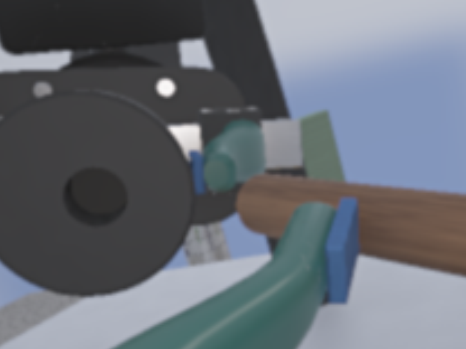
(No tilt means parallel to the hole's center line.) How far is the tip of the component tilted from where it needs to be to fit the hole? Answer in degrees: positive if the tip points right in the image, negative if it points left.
-24°
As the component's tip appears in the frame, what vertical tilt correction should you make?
Tip tilted up
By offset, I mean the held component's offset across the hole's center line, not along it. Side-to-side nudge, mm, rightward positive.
-29.7 mm
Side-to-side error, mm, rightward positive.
29.7 mm
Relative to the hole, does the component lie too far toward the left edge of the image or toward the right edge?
It lies too far toward the right edge.
